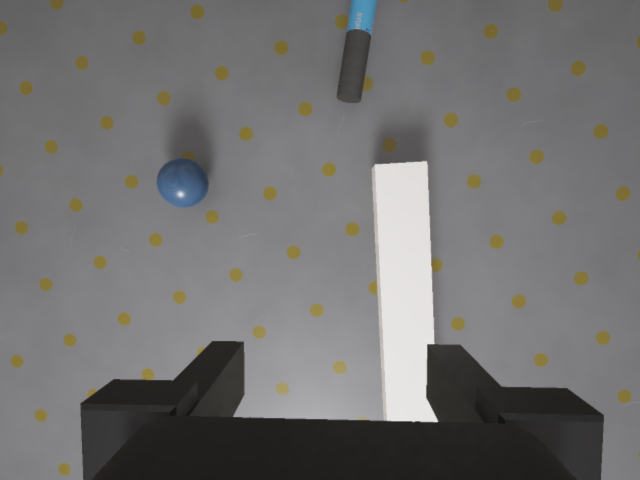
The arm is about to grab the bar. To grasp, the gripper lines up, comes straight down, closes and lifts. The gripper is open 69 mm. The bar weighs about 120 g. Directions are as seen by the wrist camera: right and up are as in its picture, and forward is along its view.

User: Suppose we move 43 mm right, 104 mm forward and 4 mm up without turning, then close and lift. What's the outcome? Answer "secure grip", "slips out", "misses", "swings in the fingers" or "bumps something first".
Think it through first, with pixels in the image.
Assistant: Open fingertips: (341, 305) and (445, 306)
Their height above the table: 7 mm
Way in: clear.
The fingers overlap it by 13 mm from their tips.
Width at the pads: 32 mm
Once gripped, the pads press on it head-on.
Weight: about 120 g
Center of mass: (404, 318), 7 mm horizontally from the middle of where it's gripped
The pads can hold that.
Answer: secure grip
